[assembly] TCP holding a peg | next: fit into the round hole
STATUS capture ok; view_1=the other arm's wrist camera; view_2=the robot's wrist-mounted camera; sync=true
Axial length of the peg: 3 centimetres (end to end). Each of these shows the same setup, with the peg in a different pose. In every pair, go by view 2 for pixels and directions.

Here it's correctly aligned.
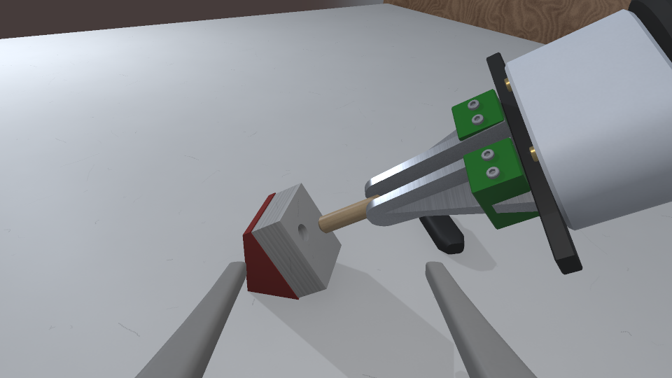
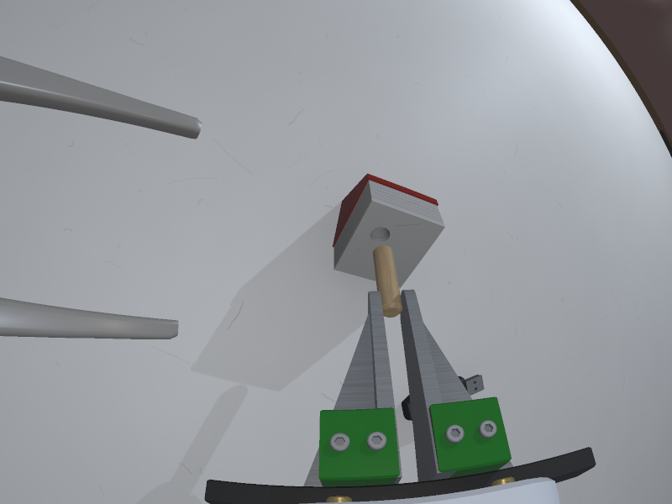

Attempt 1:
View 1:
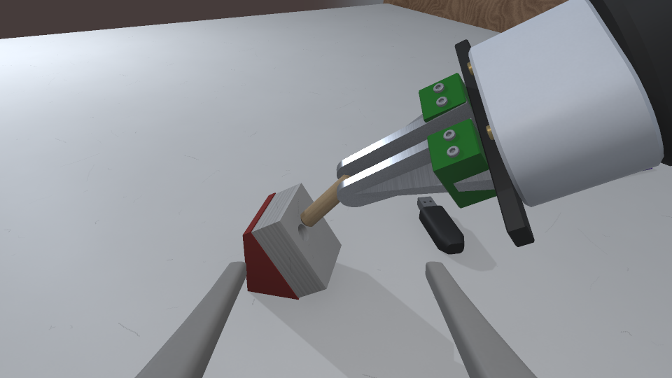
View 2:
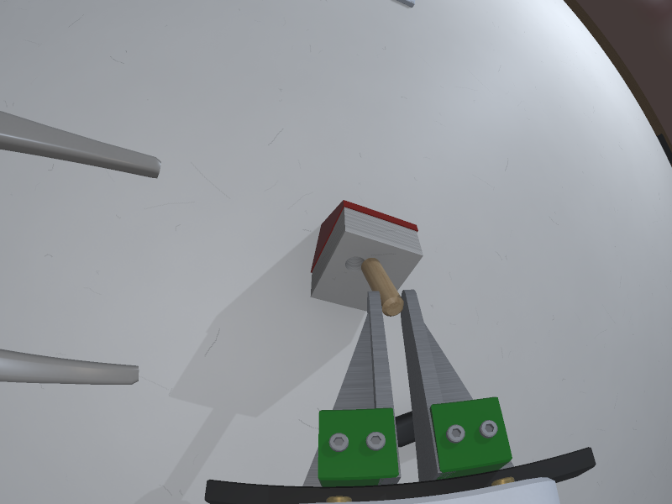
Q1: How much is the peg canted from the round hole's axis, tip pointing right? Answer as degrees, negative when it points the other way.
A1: -11.9
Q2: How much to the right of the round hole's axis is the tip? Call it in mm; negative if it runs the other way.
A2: +5.5
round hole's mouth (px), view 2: (355, 264)
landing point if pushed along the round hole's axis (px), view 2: (369, 263)

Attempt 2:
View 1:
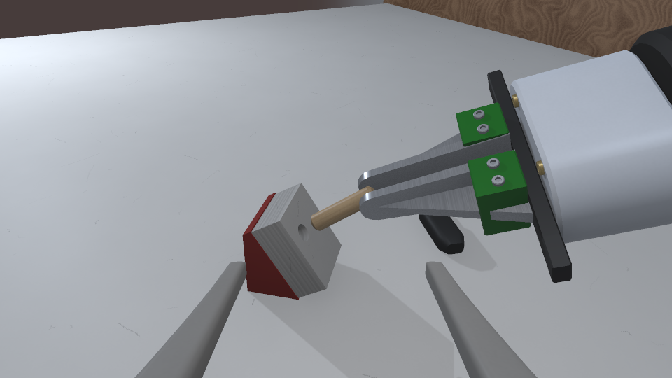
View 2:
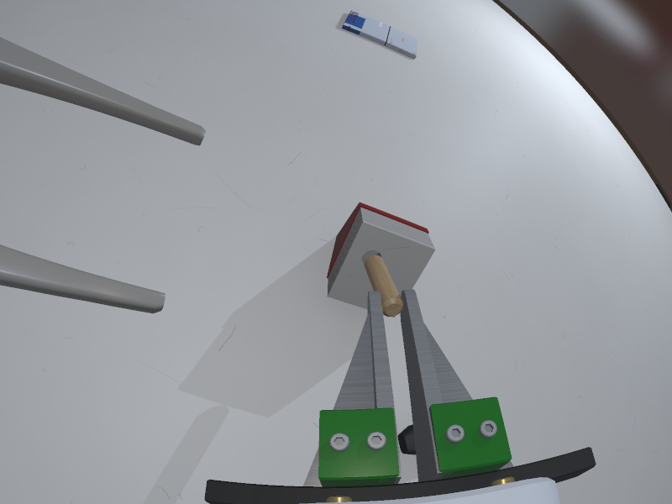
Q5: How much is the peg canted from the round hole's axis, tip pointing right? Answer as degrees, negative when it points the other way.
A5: -7.6
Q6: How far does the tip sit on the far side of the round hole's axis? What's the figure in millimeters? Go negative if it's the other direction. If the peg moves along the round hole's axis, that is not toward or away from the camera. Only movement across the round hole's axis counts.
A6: -3.0
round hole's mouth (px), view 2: (371, 258)
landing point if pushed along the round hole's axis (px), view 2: (371, 252)

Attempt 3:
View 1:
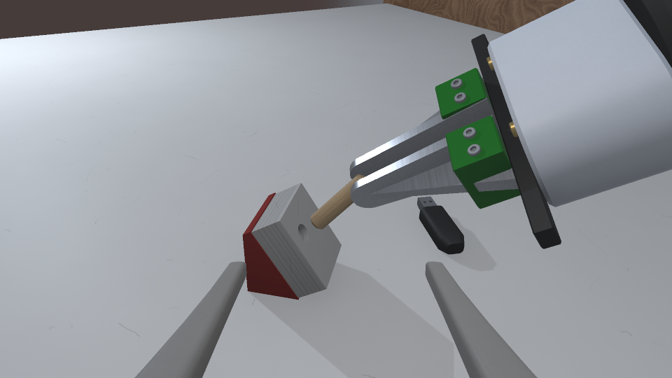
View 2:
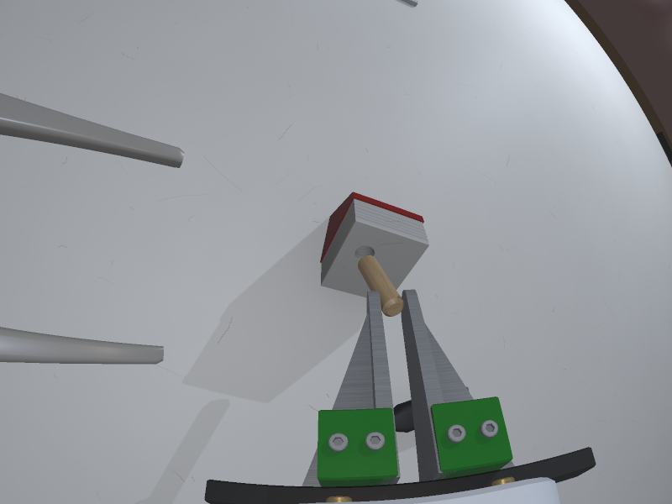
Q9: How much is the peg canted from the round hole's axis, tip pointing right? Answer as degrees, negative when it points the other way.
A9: -15.0
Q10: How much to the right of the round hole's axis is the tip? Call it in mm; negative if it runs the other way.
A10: +0.2
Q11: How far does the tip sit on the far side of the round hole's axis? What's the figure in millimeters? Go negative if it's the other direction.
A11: -2.6
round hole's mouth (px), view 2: (364, 253)
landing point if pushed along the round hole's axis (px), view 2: (364, 248)
